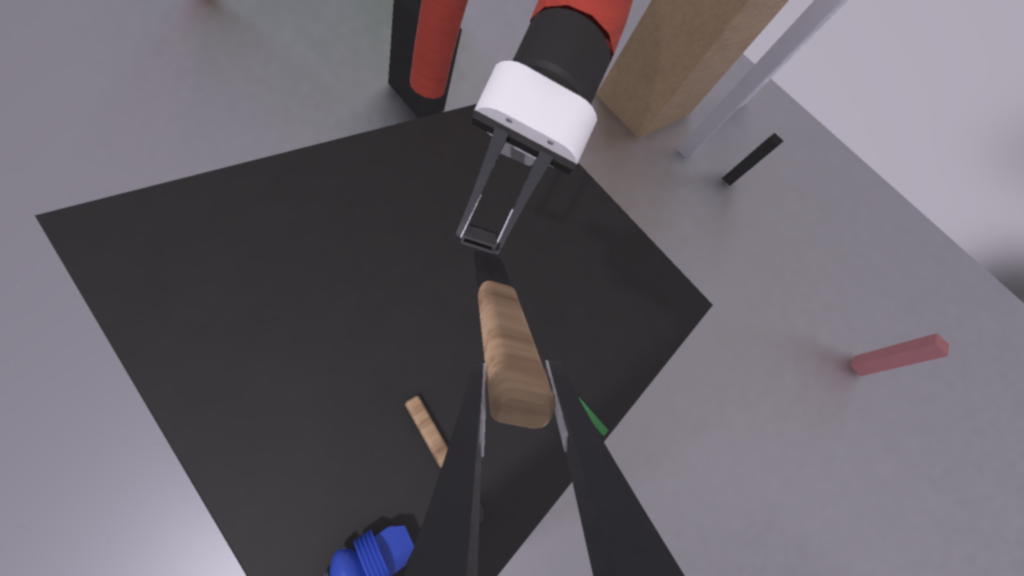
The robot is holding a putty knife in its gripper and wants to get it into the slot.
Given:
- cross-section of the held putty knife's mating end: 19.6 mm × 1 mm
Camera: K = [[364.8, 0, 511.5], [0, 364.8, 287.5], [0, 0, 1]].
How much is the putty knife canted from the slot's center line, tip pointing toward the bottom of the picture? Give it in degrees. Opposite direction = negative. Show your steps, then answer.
Tip at [487, 252]
50 mm back along its center line: [492, 277]
If it were straight, that would be at [485, 273]
The difference has a component of 3.8 px toward the bottom of the picture
At about 1.7 px/mm, that's 3.8 / 1.7 = 2.2 mm
Its back end leans asin(2.2 / 50) = 3° that way, so its tip points toward the top of the picture
Answer: -3
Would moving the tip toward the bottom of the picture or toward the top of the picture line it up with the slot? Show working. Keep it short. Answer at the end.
Tip at [487, 252], slot at [478, 244]
Gap along the axis ≈ 14.4 mm
Pushed straight in, it lands at [487, 248]
Its miss has a component of 4.0 px toward the bottom of the picture
Scale that way ≈ 1.35 px/mm
Offset = 4.0 / 1.35 = 3.0 mm
Answer: up
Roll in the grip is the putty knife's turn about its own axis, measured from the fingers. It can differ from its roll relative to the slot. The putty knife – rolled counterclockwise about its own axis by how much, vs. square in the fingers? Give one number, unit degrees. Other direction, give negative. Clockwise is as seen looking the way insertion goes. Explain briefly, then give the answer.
Across its tip, its midline runs from [480, 250] to [493, 254]
Square in the fingers, that would run from [480, 253] to [494, 252]
So it's rolled about 21° clockwise
Answer: -21
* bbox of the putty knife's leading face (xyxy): [480, 250, 494, 255]
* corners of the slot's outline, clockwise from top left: [464, 238], [492, 247], [491, 250], [463, 241]
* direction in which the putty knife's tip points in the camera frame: [-0.13, -0.36, 0.92]
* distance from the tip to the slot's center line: 7.3 mm
